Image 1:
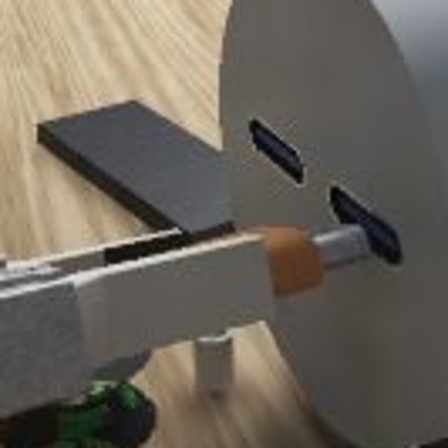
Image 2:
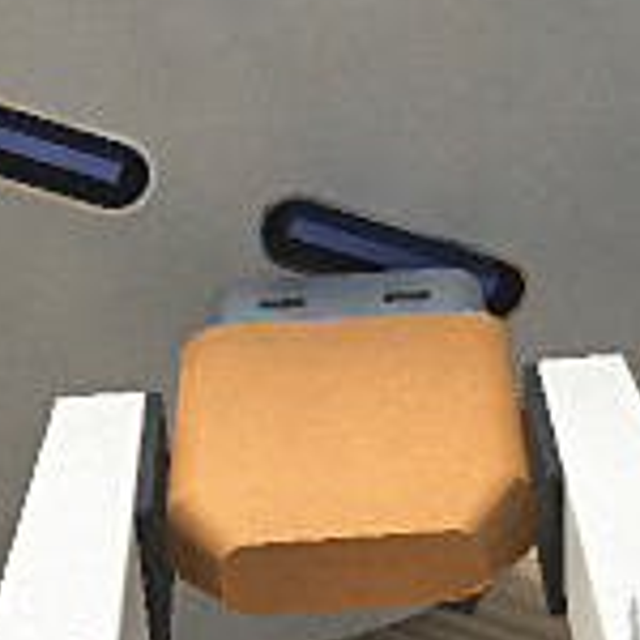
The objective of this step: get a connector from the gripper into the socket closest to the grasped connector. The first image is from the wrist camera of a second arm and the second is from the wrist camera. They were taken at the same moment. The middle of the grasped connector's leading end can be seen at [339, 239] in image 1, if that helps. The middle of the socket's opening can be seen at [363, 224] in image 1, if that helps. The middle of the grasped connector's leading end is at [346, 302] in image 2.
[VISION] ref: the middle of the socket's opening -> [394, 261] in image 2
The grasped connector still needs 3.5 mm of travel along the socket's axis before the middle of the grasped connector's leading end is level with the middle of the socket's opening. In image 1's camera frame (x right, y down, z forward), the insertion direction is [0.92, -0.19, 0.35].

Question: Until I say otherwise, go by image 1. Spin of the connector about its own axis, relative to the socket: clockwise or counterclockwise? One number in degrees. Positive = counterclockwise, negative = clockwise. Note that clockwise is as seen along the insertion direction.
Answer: 24
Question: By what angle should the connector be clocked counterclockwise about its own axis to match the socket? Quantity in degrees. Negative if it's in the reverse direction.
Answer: -24
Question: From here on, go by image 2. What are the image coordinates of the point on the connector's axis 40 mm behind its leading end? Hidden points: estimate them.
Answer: [352, 531]
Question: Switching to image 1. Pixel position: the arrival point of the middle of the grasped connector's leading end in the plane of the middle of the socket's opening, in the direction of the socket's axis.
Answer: [353, 236]
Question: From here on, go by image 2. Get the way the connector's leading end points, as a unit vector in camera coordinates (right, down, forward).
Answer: [-0.09, -0.47, 0.88]
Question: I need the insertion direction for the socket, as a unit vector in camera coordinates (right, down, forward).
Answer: [-0.12, -0.43, 0.90]
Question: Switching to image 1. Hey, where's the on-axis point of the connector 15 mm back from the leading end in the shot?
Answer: [277, 257]
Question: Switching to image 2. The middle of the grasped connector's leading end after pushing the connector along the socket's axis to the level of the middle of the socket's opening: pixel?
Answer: [344, 287]
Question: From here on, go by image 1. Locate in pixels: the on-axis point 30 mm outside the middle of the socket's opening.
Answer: [234, 253]
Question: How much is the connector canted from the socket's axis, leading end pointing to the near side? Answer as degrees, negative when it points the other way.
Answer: 2
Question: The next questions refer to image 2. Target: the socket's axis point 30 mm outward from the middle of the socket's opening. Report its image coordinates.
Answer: [412, 403]
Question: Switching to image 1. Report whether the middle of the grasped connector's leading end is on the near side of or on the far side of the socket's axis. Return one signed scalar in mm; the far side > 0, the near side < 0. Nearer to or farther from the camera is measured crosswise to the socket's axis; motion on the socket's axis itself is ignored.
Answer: 6.2
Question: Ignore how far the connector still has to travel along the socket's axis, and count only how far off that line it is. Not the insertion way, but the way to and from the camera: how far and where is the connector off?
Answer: 6.2 mm too far from the camera
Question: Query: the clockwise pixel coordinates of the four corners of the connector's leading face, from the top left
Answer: [309, 221], [365, 224], [373, 260], [316, 253]
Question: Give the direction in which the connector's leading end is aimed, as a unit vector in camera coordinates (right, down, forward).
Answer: [0.92, -0.24, 0.32]
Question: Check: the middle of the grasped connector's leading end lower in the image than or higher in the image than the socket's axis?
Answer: lower
